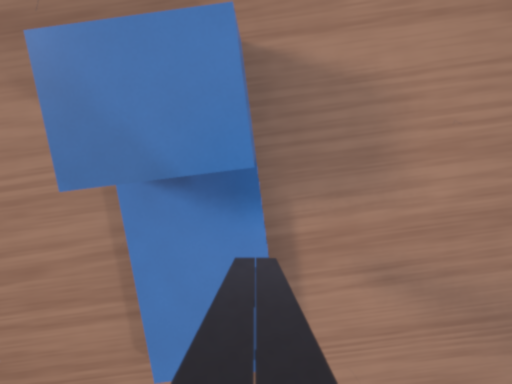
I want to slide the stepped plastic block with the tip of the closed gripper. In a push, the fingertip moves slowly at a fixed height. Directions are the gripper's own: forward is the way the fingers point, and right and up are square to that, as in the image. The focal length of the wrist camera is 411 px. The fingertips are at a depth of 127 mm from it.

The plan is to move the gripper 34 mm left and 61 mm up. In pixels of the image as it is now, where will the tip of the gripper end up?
(137, 62)

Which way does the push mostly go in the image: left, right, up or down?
up

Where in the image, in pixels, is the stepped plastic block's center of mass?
(180, 165)

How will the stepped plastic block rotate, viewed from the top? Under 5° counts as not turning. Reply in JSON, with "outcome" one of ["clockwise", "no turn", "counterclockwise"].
{"outcome": "counterclockwise"}

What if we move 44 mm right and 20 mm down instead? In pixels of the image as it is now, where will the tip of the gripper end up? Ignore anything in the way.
(391, 328)

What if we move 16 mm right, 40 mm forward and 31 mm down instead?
(292, 303)

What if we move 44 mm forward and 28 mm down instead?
(255, 292)

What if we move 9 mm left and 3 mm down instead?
(227, 278)
